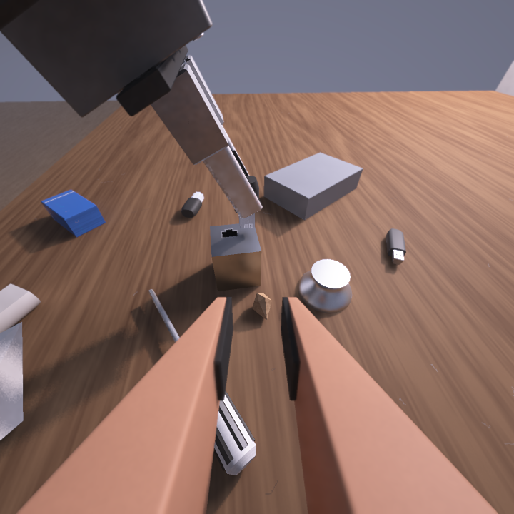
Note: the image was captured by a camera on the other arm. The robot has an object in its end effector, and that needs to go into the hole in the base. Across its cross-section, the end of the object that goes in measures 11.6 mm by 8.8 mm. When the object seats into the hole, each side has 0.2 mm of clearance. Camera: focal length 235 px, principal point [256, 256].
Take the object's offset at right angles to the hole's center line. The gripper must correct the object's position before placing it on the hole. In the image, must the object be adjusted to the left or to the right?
To the left
